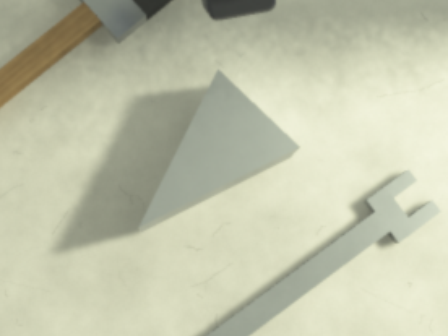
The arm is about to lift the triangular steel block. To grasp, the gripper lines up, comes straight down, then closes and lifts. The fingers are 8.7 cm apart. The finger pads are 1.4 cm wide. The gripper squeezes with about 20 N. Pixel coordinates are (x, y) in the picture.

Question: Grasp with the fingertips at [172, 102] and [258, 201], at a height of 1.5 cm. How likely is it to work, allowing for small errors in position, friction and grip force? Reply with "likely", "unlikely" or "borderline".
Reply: borderline
